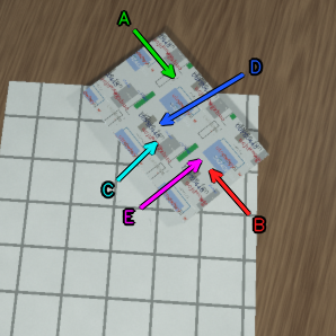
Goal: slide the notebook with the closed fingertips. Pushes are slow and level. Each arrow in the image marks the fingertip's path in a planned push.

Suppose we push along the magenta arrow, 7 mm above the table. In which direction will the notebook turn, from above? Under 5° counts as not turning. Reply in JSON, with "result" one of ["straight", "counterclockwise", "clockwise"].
{"result": "counterclockwise"}
